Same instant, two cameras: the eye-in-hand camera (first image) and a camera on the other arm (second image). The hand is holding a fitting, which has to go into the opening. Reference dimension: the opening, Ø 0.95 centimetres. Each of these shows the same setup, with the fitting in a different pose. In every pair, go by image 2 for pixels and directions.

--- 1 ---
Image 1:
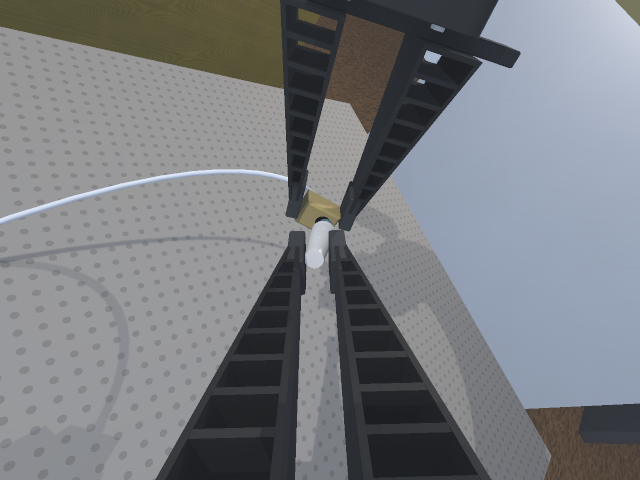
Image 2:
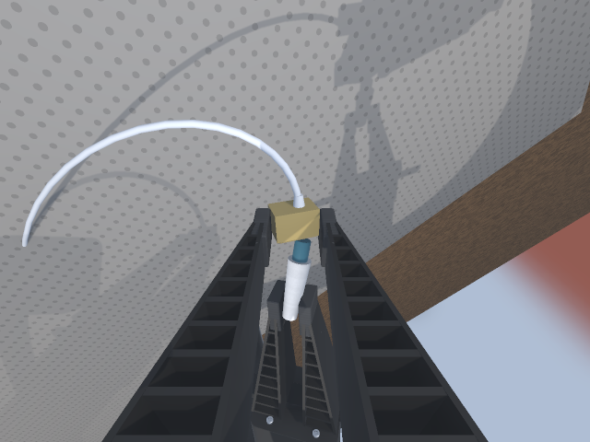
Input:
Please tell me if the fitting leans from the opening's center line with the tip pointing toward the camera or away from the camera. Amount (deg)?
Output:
Away, 11.9°
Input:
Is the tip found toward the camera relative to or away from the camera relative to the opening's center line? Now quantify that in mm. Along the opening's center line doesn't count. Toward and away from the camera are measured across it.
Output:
Toward, 0.9 mm
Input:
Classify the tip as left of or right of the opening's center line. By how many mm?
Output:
Right, 1.6 mm
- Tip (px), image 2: [303, 239]
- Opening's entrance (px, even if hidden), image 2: [300, 232]
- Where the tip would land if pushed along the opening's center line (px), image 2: [302, 233]
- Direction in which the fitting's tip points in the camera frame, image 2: [0.16, -0.95, -0.26]
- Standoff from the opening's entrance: 4.1 mm

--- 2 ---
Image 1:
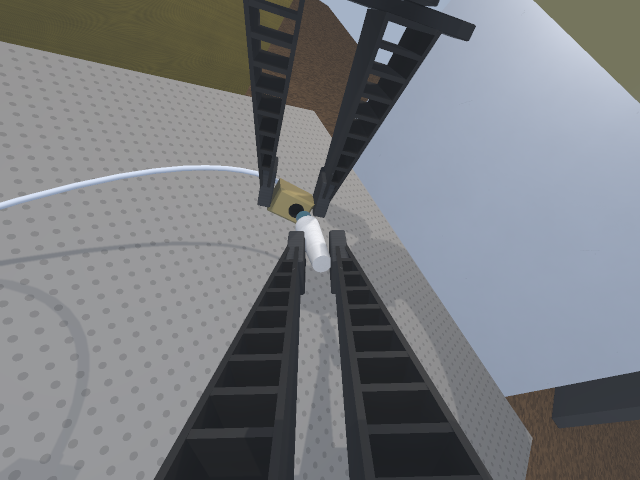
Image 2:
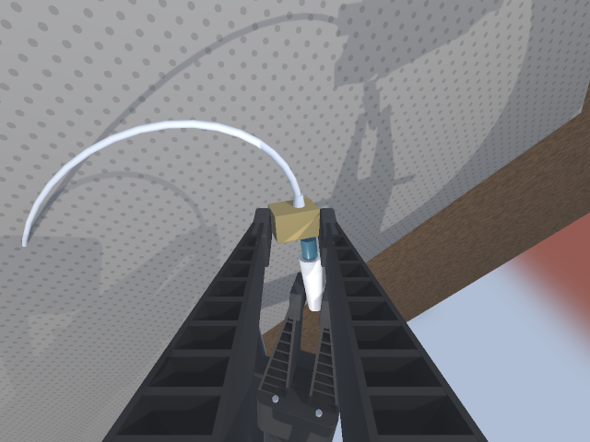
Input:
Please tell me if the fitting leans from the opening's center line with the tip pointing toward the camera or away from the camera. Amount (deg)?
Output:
Away, 3.2°
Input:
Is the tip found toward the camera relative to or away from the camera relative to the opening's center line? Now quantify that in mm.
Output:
Away, 1.4 mm
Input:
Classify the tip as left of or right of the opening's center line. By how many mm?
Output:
Right, 4.4 mm
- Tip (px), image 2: [308, 238]
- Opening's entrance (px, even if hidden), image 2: [300, 232]
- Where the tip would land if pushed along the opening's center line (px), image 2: [307, 231]
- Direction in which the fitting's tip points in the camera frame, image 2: [-0.12, -0.91, -0.40]
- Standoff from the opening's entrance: 4.5 mm

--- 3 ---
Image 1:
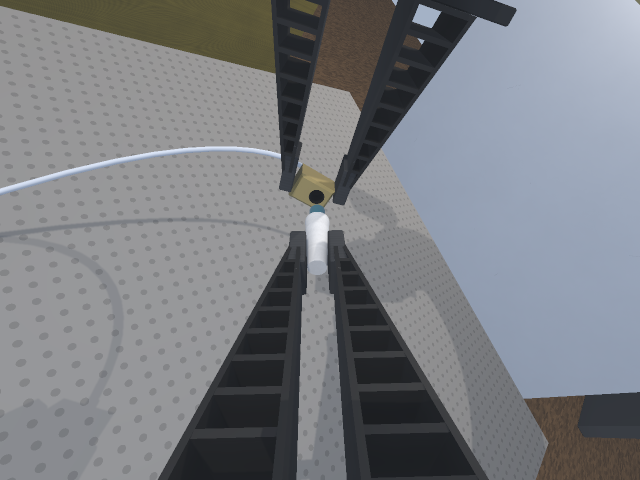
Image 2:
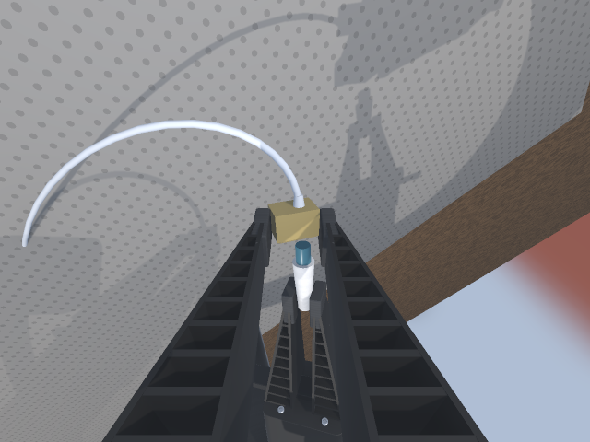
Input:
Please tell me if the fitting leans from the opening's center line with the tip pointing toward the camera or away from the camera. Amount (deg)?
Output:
Toward, 1.4°
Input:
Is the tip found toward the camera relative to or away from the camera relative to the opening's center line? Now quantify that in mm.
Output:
Away, 3.7 mm
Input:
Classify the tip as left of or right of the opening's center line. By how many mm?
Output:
Right, 1.3 mm
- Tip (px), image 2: [302, 244]
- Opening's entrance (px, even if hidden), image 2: [300, 232]
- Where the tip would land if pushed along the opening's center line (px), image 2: [302, 229]
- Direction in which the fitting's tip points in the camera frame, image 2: [-0.04, -0.88, -0.48]
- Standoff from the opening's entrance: 10.1 mm

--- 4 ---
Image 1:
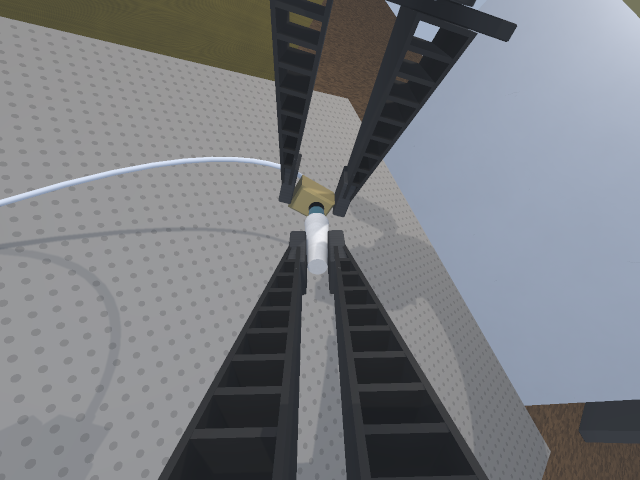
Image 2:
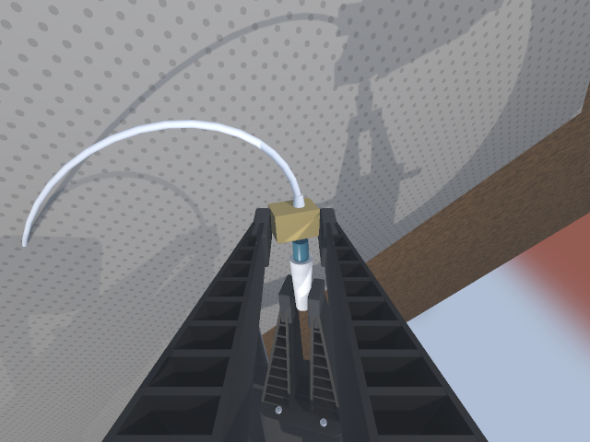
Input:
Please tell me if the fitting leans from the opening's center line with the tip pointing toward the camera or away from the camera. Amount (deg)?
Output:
0.0°
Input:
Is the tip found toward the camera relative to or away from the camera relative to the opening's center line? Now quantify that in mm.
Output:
0.0 mm
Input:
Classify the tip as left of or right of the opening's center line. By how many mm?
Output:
0.0 mm
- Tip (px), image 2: [300, 240]
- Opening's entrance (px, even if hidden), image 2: [300, 232]
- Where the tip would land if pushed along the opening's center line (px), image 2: [300, 232]
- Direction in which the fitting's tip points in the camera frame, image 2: [-0.04, -0.89, -0.46]
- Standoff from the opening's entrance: 4.8 mm

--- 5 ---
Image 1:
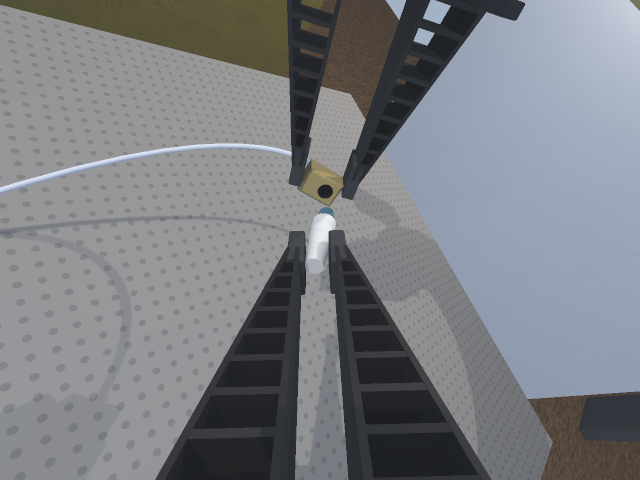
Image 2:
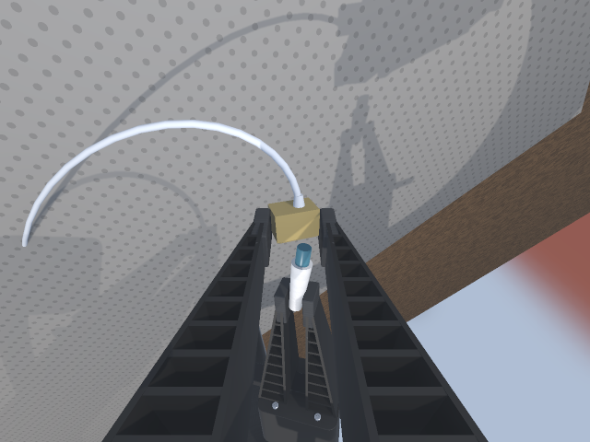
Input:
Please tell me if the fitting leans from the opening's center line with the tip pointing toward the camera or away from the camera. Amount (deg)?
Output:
Toward, 1.5°
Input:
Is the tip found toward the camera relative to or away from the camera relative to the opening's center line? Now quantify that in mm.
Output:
Away, 7.1 mm
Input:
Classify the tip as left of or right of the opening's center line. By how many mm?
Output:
Right, 2.2 mm
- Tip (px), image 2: [304, 247]
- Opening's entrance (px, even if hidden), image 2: [300, 232]
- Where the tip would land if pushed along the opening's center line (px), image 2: [303, 226]
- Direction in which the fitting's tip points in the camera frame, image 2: [0.11, -0.87, -0.48]
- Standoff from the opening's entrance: 14.0 mm
